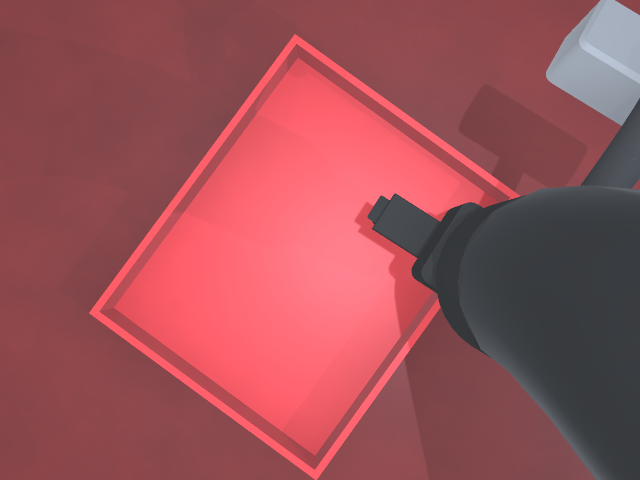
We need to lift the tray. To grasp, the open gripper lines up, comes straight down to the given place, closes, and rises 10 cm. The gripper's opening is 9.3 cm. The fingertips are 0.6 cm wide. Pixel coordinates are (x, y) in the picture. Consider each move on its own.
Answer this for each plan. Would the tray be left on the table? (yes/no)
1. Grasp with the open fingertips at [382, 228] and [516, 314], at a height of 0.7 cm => no
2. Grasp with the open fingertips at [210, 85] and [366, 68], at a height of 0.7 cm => yes
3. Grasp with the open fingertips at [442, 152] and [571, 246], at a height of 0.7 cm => yes
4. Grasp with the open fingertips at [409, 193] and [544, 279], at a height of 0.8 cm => no
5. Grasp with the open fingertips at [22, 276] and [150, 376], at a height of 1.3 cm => yes
